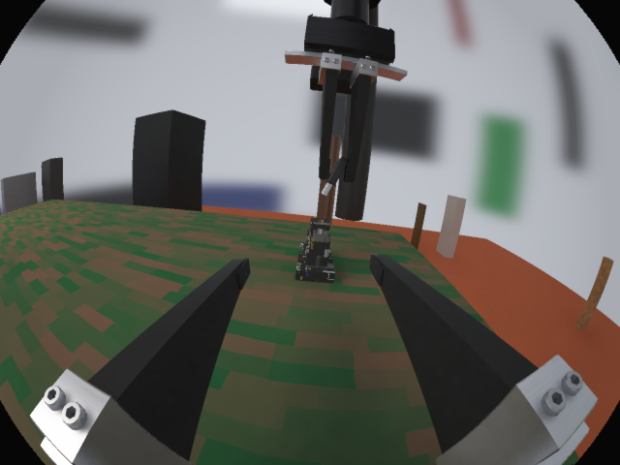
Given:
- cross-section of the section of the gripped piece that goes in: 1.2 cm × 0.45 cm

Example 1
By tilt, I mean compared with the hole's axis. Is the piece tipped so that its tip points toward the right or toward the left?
Its tip points toward the left.

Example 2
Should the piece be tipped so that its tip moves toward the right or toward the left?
Its tip should move toward the right.
